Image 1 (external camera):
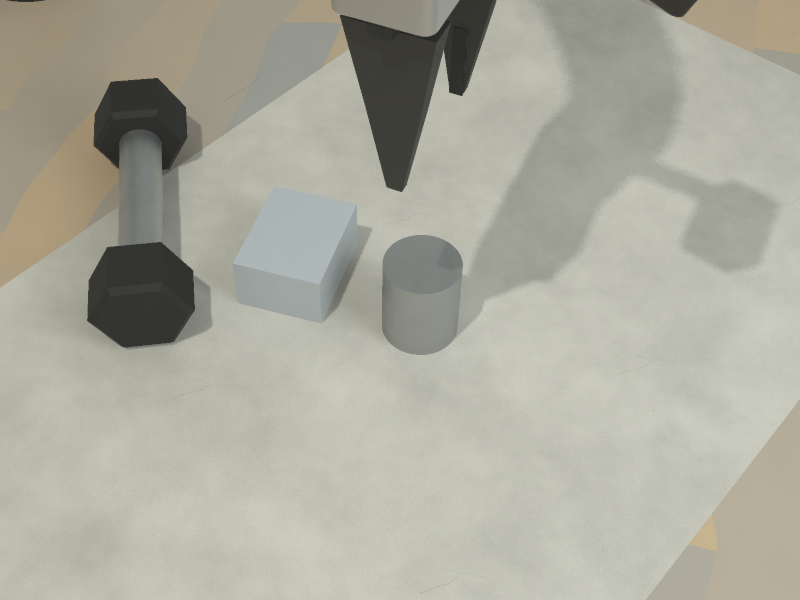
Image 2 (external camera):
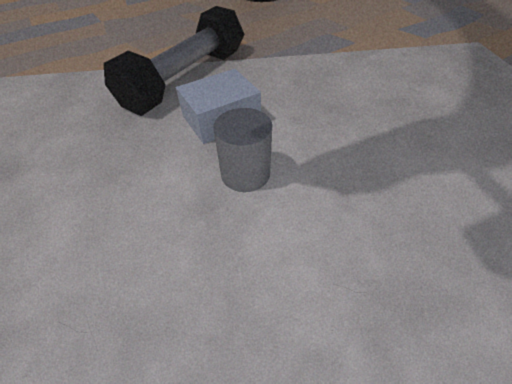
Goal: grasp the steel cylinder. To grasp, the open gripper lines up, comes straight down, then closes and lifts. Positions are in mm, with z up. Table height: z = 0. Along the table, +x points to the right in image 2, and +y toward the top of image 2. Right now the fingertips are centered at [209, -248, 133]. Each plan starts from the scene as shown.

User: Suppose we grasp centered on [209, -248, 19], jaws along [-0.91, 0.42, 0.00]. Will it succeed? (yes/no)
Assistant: yes

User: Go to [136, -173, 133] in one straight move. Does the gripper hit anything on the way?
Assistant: No

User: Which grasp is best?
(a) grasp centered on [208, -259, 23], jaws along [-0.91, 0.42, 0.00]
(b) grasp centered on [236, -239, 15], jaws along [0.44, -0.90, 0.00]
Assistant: (a)

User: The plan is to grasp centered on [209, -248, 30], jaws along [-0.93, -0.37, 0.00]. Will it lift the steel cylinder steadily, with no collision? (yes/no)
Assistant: yes

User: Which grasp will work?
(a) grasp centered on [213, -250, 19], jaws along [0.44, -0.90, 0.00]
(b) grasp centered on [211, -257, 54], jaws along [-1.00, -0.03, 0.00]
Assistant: (a)

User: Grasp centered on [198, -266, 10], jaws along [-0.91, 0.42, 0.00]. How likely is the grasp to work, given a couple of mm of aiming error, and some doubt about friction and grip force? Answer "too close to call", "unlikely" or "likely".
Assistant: too close to call
